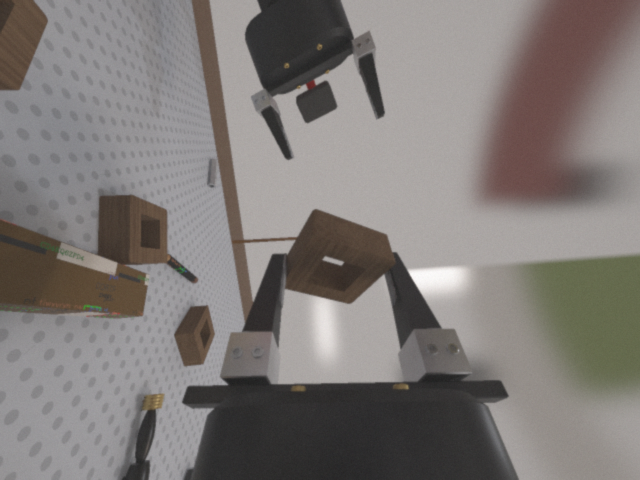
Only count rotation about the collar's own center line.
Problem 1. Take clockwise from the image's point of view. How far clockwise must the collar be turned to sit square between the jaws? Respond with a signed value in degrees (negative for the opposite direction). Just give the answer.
-25.5
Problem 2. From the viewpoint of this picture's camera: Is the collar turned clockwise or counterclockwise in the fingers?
clockwise
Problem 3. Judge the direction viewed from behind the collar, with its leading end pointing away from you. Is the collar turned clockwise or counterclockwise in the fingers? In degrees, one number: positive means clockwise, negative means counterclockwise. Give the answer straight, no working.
25.5
